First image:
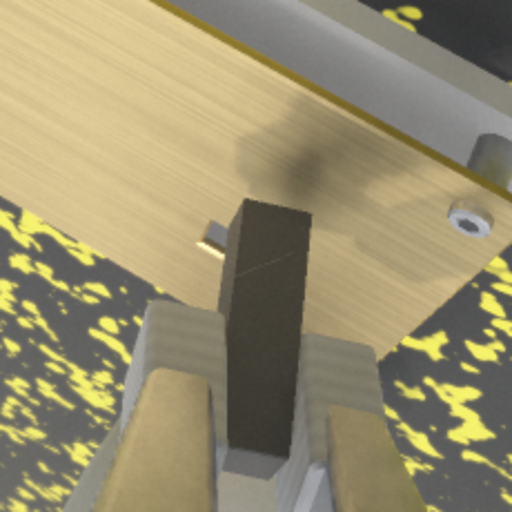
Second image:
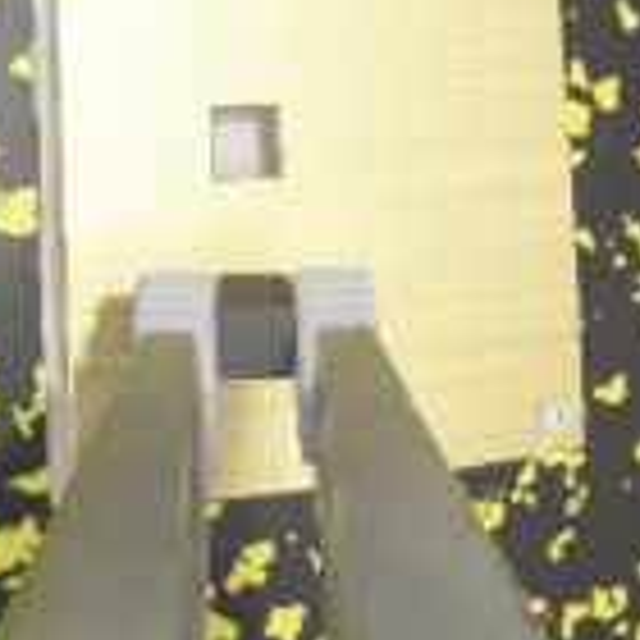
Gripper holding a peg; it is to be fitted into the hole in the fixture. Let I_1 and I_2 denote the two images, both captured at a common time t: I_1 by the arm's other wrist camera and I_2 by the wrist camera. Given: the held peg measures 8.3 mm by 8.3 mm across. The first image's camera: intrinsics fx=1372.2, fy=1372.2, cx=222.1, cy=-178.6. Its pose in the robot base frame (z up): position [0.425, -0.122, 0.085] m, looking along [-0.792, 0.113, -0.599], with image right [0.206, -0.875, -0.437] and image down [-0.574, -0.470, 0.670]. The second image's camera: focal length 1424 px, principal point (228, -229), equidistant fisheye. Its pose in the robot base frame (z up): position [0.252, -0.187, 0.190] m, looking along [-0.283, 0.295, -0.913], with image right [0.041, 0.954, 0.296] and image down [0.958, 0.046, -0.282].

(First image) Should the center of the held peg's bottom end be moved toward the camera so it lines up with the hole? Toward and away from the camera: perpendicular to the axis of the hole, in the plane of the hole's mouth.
No
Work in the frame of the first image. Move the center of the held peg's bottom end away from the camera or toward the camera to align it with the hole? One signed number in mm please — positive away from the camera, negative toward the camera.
21
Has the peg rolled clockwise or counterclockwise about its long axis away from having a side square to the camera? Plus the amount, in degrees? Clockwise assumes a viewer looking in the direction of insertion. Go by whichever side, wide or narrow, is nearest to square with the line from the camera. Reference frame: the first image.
Clockwise, 12°
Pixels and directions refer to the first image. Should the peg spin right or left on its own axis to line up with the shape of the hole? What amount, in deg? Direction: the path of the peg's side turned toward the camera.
0°
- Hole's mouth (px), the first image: (236, 250)
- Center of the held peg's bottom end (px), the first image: (269, 218)
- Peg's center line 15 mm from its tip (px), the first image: (255, 343)
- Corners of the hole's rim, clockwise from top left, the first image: (213, 221), (275, 257), (258, 279), (199, 244)
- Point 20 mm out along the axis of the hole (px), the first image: (167, 388)
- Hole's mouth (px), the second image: (247, 142)
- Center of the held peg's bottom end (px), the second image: (254, 303)
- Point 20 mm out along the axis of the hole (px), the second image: (300, 135)
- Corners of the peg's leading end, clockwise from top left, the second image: (220, 272), (286, 270), (288, 334), (222, 336)
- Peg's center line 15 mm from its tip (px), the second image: (255, 323)
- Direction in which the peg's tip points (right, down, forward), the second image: [0.01, 0.22, 0.98]
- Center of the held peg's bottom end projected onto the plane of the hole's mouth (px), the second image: (247, 302)
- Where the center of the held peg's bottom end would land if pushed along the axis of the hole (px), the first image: (279, 198)
